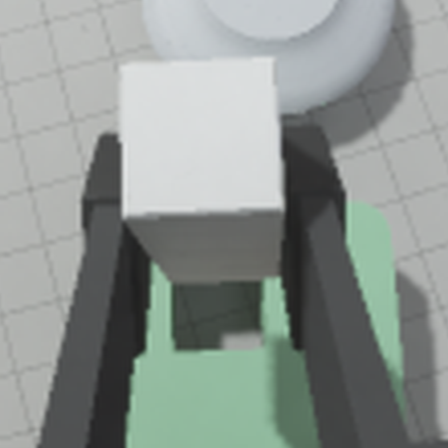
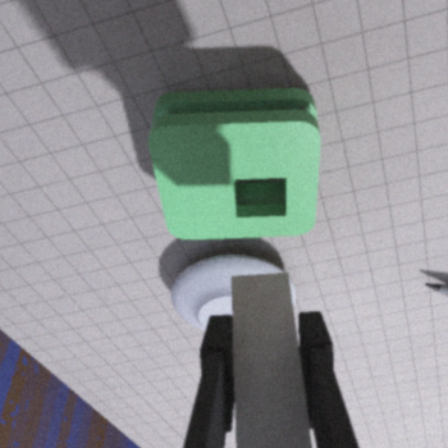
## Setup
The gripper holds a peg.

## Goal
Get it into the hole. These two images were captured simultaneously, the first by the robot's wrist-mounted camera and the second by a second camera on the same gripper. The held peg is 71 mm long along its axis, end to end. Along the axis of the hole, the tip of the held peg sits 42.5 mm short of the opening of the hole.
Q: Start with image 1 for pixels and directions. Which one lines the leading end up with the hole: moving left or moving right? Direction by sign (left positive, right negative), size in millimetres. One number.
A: 0.9

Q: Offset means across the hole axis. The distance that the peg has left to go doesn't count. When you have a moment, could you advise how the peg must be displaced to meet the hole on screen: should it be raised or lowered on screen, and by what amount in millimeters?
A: Lowered, 6.4 mm

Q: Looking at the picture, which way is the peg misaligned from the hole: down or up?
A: Up

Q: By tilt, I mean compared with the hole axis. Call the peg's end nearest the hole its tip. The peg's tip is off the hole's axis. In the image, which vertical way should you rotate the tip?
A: Down

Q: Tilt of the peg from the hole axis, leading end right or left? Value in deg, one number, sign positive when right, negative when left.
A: 2

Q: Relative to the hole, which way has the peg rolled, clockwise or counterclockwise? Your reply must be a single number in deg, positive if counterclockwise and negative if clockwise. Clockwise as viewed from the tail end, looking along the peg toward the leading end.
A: 0

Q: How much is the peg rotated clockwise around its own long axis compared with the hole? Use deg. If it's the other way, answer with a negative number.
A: 0
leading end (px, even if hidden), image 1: [221, 229]
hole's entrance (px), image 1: [218, 304]
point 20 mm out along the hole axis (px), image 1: [217, 286]
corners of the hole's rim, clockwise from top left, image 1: [169, 260], [262, 257], [267, 348], [172, 352]
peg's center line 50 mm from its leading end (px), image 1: [208, 171]
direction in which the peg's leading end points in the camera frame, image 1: [0.04, 0.35, 0.93]
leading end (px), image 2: [260, 292]
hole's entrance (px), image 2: [260, 198]
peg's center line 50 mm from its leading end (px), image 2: [270, 418]
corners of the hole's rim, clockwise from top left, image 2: [232, 179], [286, 177], [286, 216], [236, 217]
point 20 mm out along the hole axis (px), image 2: [261, 234]
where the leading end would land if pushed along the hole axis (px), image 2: [258, 209]
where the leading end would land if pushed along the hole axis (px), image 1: [222, 276]
